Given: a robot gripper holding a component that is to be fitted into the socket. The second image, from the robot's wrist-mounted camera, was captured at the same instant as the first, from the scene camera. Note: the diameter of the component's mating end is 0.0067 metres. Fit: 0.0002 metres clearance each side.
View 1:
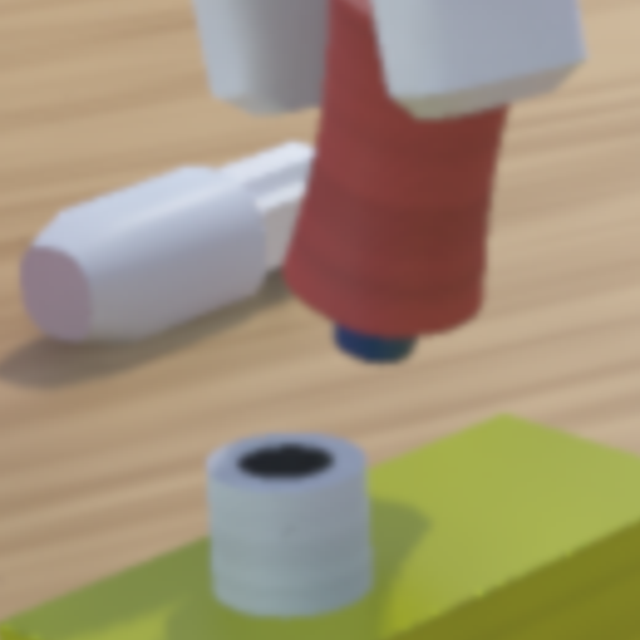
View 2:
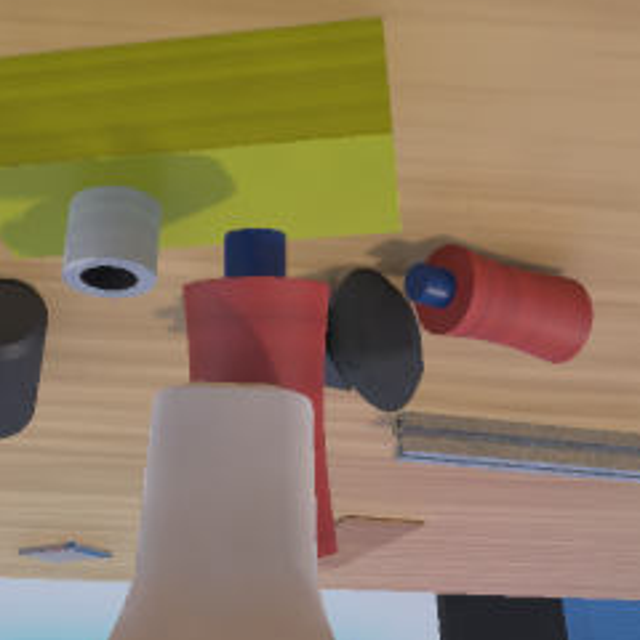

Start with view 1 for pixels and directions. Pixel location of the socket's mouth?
(286, 461)

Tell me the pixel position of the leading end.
(373, 342)

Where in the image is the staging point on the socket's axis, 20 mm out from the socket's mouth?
(270, 200)

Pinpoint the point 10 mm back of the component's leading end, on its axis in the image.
(392, 235)

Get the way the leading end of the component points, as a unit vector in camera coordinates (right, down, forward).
[-0.25, 0.78, 0.57]

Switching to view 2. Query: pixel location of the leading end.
(255, 234)

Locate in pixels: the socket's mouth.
(109, 278)

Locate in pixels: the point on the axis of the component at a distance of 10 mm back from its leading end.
(256, 326)

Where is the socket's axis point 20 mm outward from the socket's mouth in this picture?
(92, 443)

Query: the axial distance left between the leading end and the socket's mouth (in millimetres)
1.1

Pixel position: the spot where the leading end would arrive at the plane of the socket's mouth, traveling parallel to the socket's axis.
(255, 225)

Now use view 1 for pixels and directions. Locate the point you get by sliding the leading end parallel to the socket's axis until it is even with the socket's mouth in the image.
(374, 355)

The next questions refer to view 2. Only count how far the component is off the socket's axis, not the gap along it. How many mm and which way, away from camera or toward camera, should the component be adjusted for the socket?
15.4 mm away from the camera.

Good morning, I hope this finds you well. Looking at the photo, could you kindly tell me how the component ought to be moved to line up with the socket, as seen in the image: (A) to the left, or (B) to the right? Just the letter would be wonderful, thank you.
A

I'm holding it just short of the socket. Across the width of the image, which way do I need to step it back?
To the left.

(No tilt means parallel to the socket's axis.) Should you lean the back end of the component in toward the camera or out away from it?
toward

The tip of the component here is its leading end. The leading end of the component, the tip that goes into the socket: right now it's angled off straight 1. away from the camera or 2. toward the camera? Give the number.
2

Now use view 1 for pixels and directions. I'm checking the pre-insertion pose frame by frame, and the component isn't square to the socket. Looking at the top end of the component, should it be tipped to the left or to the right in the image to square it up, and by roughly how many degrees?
To the left, about 10.2°
